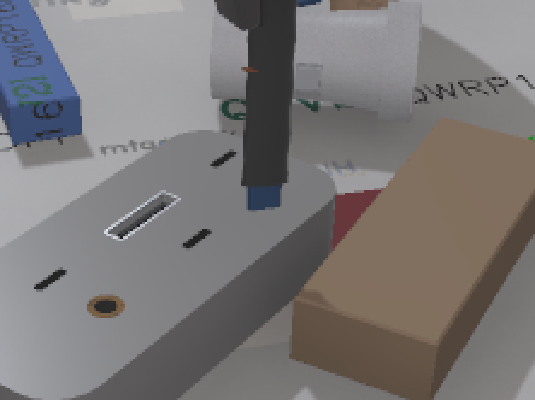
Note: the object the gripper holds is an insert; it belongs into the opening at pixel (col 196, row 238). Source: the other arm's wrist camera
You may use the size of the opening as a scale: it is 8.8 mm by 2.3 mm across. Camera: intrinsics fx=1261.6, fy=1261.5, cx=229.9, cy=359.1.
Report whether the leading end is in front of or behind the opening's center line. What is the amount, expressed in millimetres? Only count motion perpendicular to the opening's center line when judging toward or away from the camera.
In front, 3 mm

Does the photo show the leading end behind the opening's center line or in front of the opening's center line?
In front

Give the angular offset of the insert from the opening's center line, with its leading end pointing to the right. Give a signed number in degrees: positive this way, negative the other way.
-1

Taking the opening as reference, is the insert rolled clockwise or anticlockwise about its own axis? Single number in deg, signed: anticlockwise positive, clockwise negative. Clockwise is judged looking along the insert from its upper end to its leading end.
-16

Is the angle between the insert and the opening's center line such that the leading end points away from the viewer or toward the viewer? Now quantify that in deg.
Toward, 21 deg

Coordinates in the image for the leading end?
[263, 208]

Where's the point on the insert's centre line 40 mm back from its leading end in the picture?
[273, 14]

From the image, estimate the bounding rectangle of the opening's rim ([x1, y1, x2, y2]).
[180, 227, 212, 249]

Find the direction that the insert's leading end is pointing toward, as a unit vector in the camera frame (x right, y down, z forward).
[-0.04, 0.94, 0.33]

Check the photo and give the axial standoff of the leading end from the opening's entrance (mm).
10 mm

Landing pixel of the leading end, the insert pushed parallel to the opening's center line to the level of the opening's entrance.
[261, 247]

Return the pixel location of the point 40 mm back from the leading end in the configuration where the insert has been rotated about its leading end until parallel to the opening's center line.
[270, 33]

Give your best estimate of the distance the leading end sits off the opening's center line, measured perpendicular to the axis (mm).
15 mm
